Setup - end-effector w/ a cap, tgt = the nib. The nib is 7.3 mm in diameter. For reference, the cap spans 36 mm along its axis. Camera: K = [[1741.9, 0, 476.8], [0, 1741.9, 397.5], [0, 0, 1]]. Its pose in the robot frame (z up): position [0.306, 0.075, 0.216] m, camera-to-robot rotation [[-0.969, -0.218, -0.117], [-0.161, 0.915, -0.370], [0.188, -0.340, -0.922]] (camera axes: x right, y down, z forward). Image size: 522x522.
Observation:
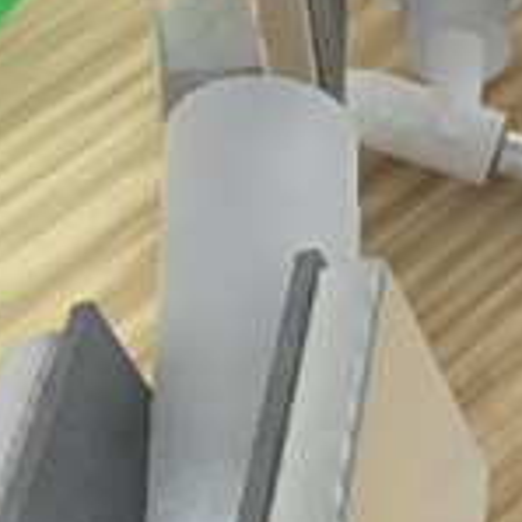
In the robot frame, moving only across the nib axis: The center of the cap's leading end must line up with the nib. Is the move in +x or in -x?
-x

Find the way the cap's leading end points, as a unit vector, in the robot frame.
[0.18, -0.96, -0.20]

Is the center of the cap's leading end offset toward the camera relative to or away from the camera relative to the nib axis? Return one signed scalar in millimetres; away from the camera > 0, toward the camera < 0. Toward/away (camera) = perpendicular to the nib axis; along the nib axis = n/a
1.2

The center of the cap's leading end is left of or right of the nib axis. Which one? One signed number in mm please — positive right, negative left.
-11.3

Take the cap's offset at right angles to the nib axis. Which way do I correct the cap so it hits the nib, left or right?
right

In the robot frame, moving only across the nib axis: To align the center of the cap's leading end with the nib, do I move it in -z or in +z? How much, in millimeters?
+z, 2.5 mm

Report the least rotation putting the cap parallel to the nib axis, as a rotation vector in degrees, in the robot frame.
[-1, 0, -2]

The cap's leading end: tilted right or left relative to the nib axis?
Left

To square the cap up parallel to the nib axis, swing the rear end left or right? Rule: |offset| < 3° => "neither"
neither

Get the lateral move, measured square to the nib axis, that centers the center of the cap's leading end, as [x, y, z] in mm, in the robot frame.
[-10.9, -2.1, 2.5]
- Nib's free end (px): (457, 124)
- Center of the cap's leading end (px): (261, 135)
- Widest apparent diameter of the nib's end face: 37 px
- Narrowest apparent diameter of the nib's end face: 24 px
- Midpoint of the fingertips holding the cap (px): (258, 383)
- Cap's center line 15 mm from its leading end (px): (258, 352)
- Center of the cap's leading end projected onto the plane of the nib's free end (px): (261, 131)
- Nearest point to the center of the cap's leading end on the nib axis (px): (457, 128)
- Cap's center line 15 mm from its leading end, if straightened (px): (249, 354)
